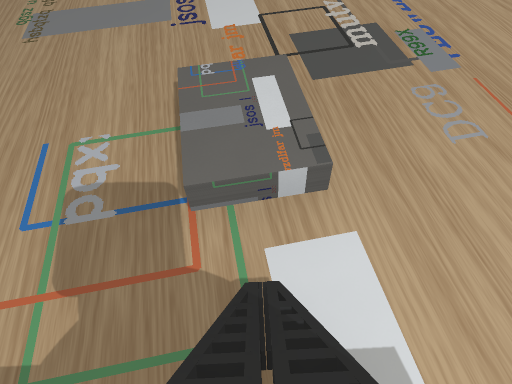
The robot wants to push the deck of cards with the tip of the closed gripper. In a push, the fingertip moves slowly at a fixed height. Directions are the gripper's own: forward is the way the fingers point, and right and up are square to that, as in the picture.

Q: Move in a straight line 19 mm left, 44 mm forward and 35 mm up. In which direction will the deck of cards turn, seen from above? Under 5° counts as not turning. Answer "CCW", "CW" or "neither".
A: CW
